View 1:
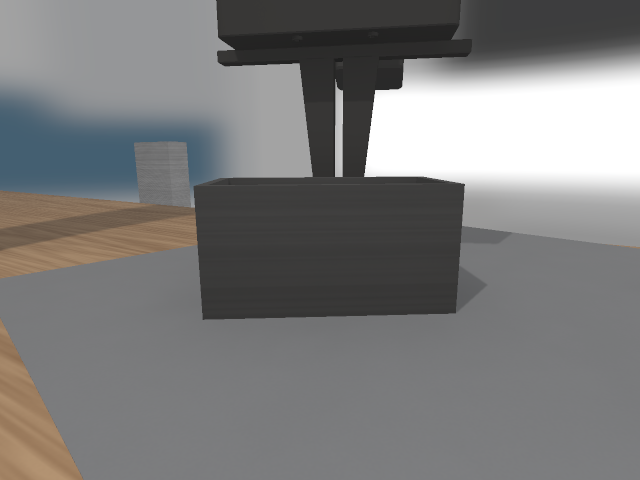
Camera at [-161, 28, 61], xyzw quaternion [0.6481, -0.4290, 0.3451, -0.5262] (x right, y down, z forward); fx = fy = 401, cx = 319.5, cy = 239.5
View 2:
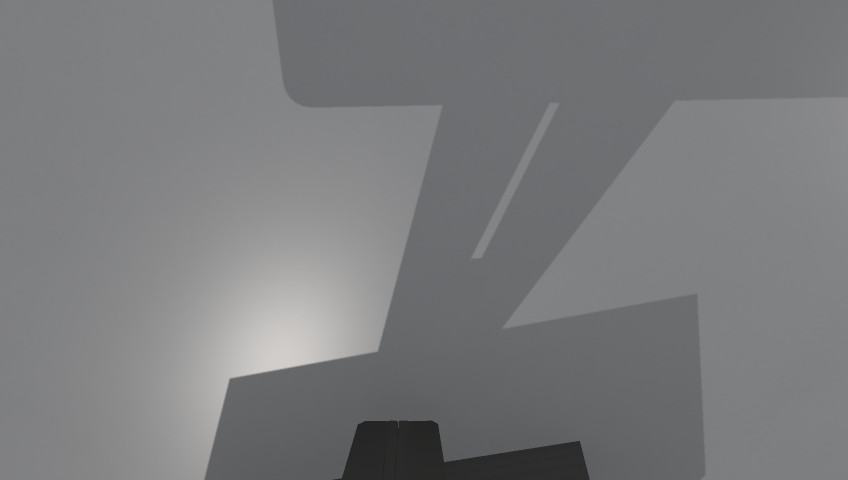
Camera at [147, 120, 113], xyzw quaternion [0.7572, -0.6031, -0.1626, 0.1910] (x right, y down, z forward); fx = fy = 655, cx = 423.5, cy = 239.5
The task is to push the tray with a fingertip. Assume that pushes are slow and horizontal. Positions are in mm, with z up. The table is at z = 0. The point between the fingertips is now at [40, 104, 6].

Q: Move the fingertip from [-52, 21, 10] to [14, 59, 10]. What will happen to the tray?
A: It slides, and turns counterclockwise by about 30° (seen from above).
